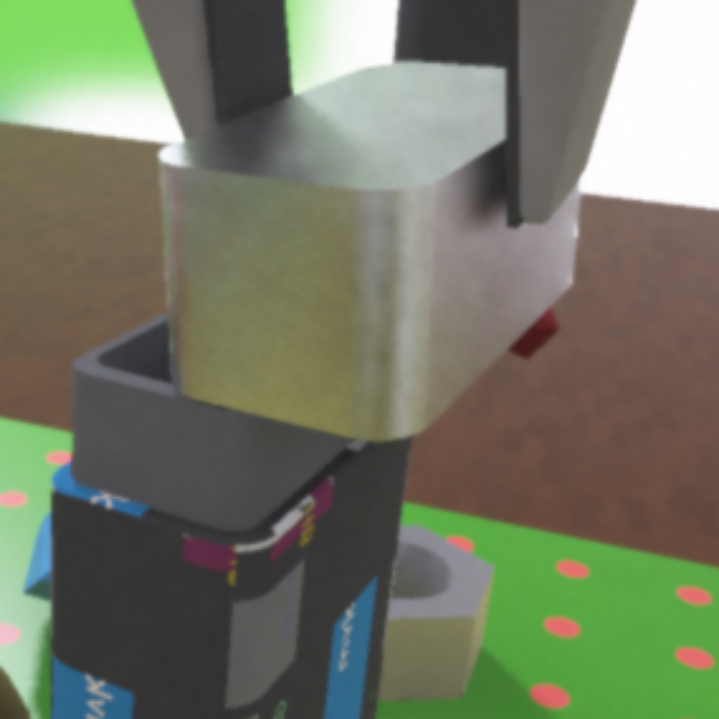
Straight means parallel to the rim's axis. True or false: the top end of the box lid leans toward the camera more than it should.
True
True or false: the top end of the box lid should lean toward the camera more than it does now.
False
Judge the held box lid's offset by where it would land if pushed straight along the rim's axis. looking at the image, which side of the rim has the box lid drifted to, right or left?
right
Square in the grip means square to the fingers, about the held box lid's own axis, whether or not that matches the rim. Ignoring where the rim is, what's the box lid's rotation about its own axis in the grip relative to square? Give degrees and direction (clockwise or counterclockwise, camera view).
4° clockwise
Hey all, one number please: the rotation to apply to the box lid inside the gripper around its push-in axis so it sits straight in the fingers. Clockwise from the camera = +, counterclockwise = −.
-4°
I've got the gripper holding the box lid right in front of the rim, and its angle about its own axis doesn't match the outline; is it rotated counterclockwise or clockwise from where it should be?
It's rotated 4° clockwise from where it should be.
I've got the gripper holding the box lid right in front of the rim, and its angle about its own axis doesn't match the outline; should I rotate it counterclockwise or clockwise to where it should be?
Rotate it 4° counterclockwise.
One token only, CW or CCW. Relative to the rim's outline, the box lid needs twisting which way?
CCW
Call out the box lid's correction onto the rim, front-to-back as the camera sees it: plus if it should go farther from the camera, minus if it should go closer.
+4.3 mm
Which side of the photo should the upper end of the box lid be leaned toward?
The right.
